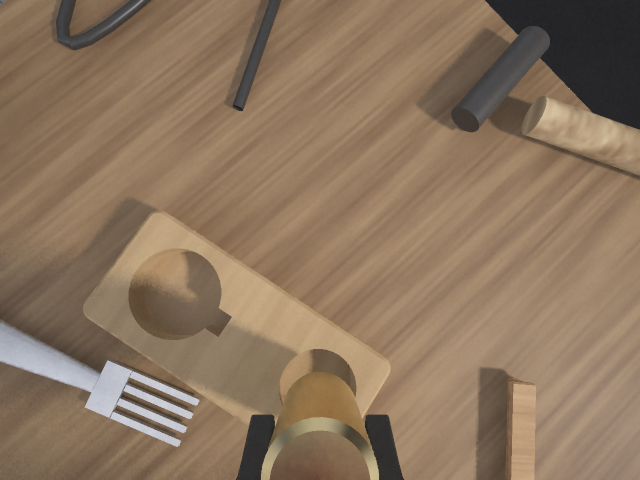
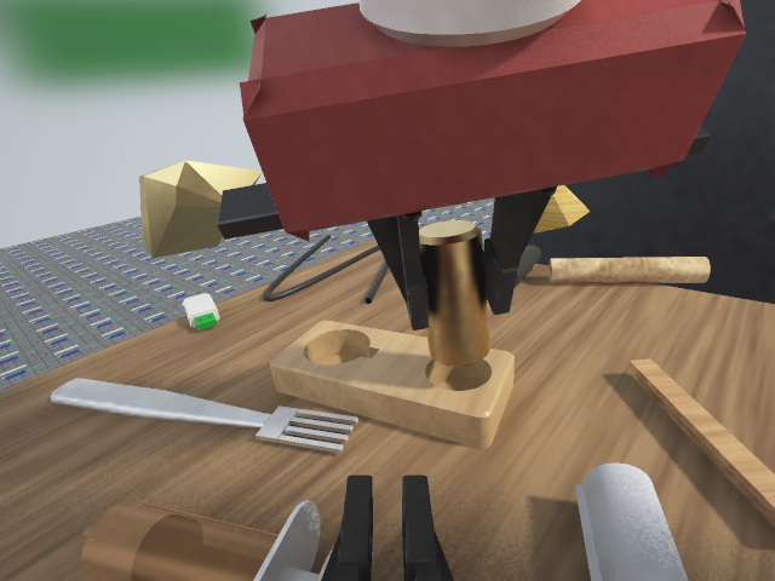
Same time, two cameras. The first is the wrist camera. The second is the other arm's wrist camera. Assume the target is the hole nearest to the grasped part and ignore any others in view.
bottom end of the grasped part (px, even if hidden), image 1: [319, 408]
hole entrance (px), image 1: [317, 388]
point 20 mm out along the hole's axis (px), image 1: [321, 404]
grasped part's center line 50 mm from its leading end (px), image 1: [319, 478]
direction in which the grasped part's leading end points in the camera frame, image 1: [0.00, 0.13, 0.99]
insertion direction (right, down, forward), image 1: [-0.06, 0.12, 0.99]
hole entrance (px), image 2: [458, 370]
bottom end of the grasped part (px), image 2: [459, 352]
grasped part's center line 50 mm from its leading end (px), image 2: [447, 235]
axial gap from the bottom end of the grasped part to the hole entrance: 11 mm
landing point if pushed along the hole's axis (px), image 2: [460, 375]
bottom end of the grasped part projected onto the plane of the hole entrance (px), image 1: [318, 399]
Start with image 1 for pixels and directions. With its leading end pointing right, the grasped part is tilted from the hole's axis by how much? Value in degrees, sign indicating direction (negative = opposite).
3.6
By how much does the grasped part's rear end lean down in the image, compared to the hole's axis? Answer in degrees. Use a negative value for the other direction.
-0.9
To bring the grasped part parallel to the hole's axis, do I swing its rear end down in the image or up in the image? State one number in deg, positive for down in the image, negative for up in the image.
0.9
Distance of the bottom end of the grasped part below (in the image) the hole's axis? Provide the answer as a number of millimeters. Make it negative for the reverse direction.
4
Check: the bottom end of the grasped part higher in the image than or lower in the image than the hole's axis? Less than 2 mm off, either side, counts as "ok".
lower
